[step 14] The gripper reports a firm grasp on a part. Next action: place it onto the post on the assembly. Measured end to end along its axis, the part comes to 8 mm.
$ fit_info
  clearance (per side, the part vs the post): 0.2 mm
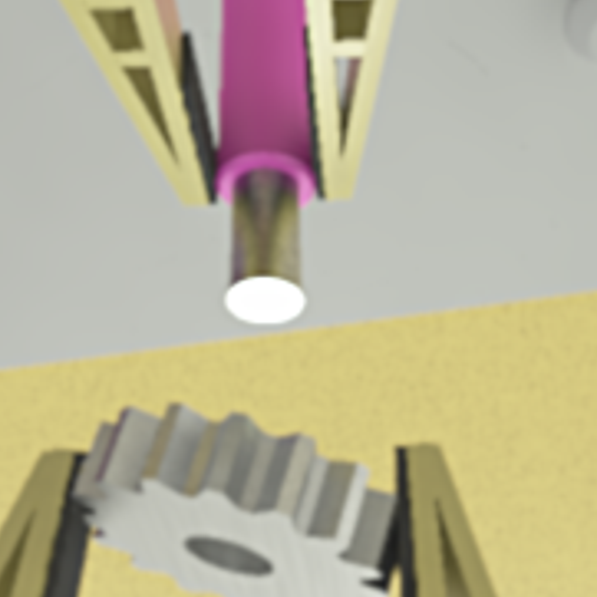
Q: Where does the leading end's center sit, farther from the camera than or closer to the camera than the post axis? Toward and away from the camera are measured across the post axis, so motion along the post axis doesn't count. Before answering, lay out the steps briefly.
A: Leading end at (251, 485), post at (265, 300)
Gap along the axis ≈ 32.6 mm
Pushed straight on, it lands at (255, 206)
Its miss has a component of 94.3 px closer to the camera
Scale that way ≈ 5.17 px/mm
Offset = 94.3 / 5.17 = 18.2 mm
So: Closer

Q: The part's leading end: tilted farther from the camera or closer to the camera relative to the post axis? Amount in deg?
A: 2° closer

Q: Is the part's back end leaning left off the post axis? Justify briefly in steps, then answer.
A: Leading end at (251, 485)
10 mm back along its center line: (221, 580)
If it were straight, that would be at (250, 582)
The difference has a component of 29.5 px left
At about 10.7 px/mm, that's 29.5 / 10.7 = 2.8 mm
Its back end leans asin(2.8 / 10) = 16° that way, so its leading end points right
So: Yes

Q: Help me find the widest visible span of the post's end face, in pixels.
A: 72

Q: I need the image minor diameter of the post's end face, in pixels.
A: 40
